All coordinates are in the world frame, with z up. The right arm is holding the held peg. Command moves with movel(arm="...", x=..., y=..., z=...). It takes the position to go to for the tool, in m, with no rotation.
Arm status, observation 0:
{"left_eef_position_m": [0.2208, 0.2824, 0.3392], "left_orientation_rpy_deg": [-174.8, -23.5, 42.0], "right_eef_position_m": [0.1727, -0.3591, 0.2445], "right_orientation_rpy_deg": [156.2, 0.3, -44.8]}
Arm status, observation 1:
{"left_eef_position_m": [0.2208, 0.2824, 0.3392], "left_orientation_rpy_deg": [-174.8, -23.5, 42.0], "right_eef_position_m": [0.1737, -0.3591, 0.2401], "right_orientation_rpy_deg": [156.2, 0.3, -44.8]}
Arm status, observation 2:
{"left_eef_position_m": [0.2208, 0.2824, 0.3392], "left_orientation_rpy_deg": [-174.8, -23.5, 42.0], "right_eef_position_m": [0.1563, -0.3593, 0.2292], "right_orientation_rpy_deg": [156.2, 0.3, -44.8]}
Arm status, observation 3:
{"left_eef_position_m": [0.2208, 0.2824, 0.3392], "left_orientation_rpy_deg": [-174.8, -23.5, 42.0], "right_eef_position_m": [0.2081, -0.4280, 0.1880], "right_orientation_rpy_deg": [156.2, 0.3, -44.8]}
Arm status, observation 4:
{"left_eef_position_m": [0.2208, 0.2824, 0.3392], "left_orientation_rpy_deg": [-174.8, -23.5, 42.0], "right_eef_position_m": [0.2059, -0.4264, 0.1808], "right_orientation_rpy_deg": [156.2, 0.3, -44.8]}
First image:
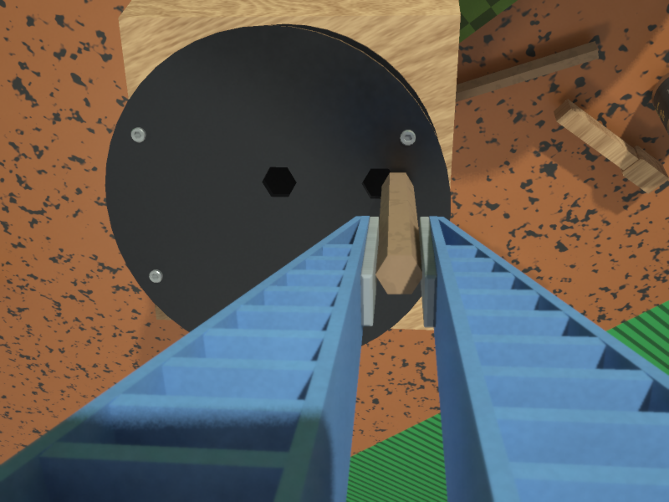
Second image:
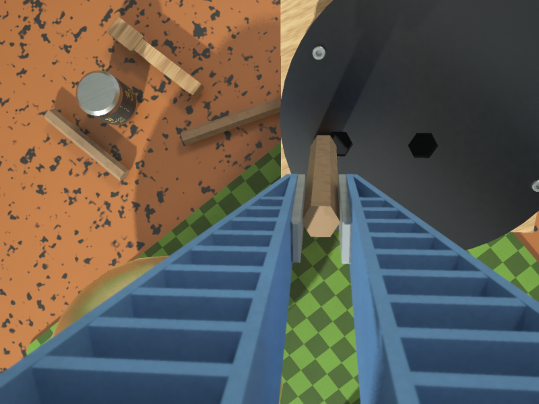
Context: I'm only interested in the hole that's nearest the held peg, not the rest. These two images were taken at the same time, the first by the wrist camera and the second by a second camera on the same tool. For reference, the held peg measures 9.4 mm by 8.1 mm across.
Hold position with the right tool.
movel(arm="right", x=0.2059, y=-0.4264, z=0.1808)

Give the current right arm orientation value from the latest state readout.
[156.2, 0.3, -44.8]
